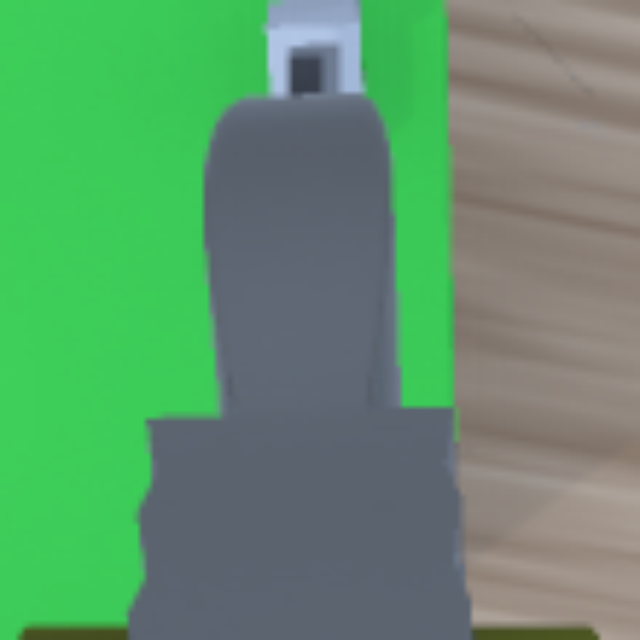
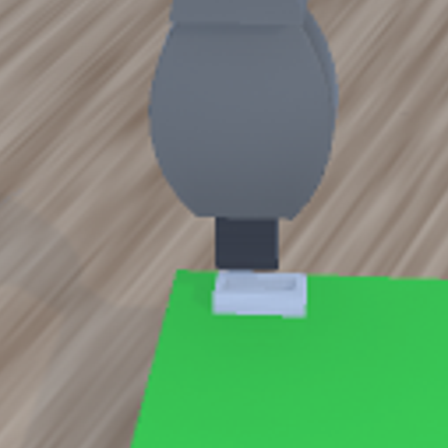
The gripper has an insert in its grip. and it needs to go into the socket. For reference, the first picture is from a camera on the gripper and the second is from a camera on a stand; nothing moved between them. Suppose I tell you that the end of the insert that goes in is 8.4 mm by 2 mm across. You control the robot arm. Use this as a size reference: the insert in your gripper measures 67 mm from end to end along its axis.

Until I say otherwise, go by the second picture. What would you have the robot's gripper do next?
Move the insert 2 mm to the right. Then slide it straight in.
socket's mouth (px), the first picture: [317, 110]
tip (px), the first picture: [309, 110]
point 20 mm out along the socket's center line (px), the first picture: [317, 299]
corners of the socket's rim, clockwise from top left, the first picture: [288, 45], [338, 43], [345, 172], [296, 174]
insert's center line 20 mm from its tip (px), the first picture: [309, 304]
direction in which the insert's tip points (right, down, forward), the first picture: [0.00, -0.51, 0.86]
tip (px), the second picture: [247, 267]
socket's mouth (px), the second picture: [260, 283]
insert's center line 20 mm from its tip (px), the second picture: [244, 136]
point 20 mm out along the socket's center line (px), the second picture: [258, 154]
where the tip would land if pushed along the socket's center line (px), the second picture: [248, 284]
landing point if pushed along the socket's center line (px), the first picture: [309, 87]

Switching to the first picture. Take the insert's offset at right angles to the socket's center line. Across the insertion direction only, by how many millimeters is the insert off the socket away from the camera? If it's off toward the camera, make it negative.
-2 mm

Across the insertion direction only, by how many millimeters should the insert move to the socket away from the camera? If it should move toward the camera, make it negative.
+2 mm
